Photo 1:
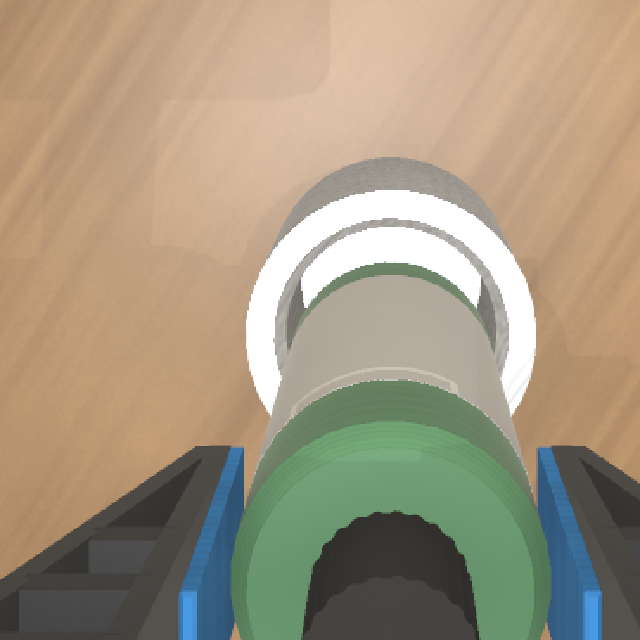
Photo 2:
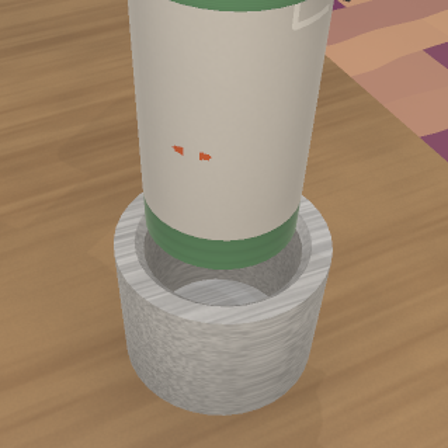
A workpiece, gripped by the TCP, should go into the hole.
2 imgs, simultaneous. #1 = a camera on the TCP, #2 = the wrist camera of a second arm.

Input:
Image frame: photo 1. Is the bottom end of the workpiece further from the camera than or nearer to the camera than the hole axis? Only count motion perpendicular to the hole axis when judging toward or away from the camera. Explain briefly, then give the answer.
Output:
Photo 1: leading end at [391, 357], hole at [391, 335]
Photo 2: leading end at [220, 221], hole at [223, 238]
Let g be the gap along the axis, d the offset away from photo 1's camera, and s the offset to the right in photo 1
s ≈ 0.0 mm
In photo 1 it looks 3.6 mm out along the axis: 0.31 g + 0.95 d = 3.6
In photo 2 it looks 4.0 mm out along the axis: 0.72 g - 0.62 d - 0.32 s = 4.0
Solving: g = 6.9 mm, d = 1.5 mm
=> Further

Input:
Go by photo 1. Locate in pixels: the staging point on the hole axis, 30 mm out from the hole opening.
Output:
[391, 402]

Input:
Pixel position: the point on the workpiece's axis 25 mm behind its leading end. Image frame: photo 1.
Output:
[391, 417]

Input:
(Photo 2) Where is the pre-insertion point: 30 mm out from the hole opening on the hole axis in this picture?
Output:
[228, 129]

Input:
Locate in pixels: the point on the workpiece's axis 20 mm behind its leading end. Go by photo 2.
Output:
[224, 146]

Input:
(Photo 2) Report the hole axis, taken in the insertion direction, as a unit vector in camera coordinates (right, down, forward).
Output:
[-0.03, 0.61, 0.79]

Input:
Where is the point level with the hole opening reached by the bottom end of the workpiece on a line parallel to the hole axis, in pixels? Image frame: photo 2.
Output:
[220, 242]

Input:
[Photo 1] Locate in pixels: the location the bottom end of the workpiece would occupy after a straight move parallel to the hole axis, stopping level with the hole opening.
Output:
[391, 344]
